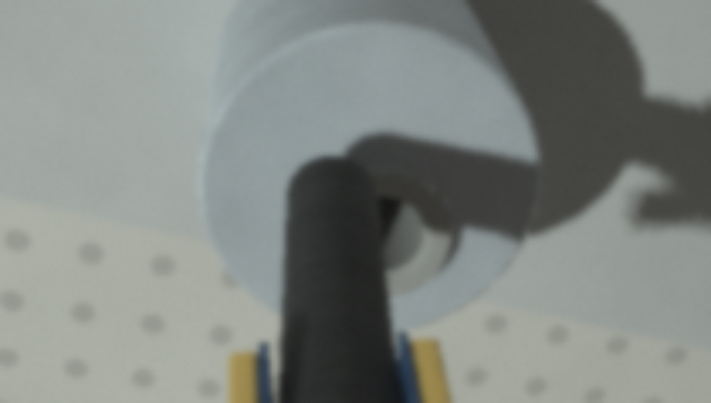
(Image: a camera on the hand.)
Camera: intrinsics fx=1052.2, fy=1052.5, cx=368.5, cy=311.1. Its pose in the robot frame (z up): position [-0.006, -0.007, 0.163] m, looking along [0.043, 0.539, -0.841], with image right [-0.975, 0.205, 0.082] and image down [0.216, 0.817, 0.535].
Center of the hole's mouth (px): (382, 239)
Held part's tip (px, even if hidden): (331, 193)
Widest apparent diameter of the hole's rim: 86 px
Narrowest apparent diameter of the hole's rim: 75 px
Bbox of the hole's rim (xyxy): [339, 200, 424, 276]
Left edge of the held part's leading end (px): (296, 198)
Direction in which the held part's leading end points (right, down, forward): [-0.05, -0.53, 0.84]
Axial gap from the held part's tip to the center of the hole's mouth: 9.2 mm
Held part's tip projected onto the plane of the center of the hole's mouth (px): (329, 172)
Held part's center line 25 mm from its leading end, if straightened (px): (339, 260)
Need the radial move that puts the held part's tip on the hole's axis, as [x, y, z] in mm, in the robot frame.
[-7.0, 16.9, 0.0]
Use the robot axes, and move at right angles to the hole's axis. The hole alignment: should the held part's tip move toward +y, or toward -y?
+y
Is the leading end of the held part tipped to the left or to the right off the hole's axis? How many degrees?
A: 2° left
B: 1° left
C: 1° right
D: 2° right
D
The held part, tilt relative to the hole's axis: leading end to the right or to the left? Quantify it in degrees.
2° right
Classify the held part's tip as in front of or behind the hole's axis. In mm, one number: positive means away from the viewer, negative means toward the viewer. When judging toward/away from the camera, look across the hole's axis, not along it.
-16.3
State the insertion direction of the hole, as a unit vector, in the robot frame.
[0.00, 0.00, -1.00]
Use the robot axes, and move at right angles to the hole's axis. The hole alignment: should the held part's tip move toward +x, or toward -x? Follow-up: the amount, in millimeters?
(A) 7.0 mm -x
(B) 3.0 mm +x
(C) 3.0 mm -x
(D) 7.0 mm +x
A
